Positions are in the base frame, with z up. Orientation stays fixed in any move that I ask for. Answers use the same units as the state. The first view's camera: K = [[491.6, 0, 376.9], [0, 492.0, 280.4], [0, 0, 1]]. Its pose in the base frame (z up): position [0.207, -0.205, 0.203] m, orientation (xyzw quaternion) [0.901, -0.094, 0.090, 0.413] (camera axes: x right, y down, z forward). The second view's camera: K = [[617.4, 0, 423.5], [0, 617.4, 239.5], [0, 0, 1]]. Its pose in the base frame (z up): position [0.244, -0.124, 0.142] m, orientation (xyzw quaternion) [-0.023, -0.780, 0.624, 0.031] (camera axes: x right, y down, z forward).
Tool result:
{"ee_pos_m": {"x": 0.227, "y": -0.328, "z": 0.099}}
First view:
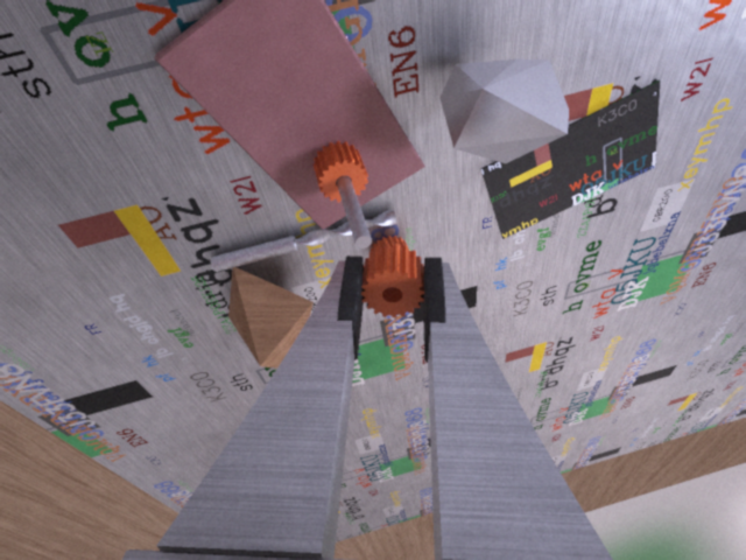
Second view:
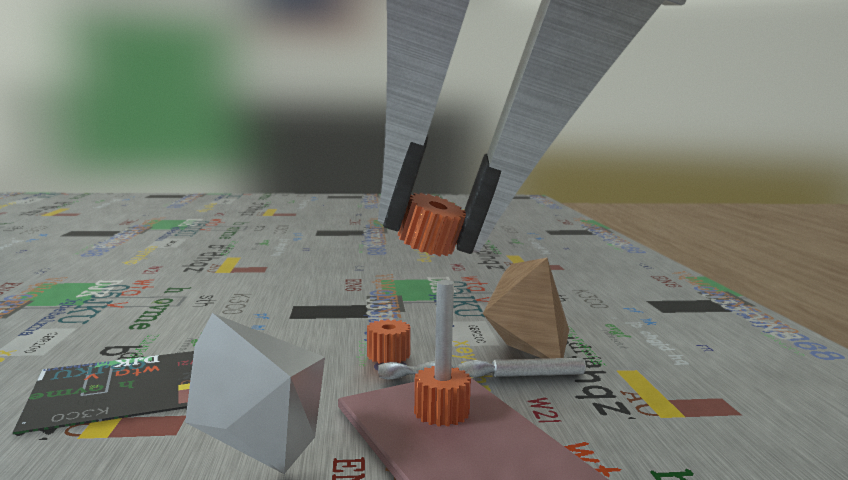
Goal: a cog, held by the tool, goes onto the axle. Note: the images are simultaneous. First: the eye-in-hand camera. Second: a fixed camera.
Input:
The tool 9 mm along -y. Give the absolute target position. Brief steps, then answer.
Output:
Now at {"x": 0.227, "y": -0.328, "z": 0.099}
Move by {"x": 0.000, "y": -0.009, "z": 0.000}
x: 0.227 + 0.000 = 0.227
y: -0.328 - 0.009 = -0.337
z: 0.099 + 0.000 = 0.099
Answer: {"x": 0.227, "y": -0.337, "z": 0.099}

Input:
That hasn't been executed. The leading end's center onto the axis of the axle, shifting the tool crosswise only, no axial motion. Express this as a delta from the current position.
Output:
{"x": -0.007, "y": 0.001, "z": 0.000}
